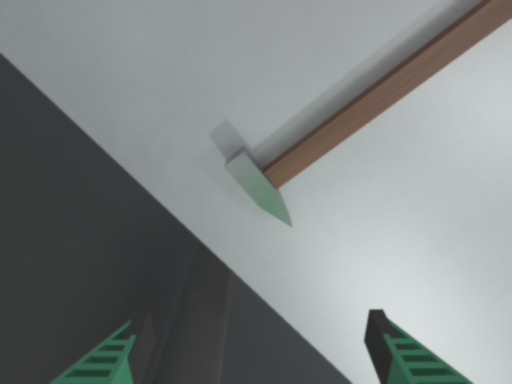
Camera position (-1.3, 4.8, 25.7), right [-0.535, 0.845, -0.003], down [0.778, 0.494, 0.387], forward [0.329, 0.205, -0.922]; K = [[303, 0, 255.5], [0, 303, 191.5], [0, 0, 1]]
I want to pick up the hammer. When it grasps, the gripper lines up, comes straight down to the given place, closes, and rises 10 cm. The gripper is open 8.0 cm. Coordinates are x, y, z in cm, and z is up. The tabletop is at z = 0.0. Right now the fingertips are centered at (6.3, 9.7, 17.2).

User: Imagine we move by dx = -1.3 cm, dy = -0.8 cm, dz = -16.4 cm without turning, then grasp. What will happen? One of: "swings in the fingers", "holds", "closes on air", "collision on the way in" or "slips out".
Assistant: collision on the way in

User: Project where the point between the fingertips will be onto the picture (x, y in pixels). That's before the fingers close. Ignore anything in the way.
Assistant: (257, 160)

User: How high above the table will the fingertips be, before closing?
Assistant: 0.7 cm
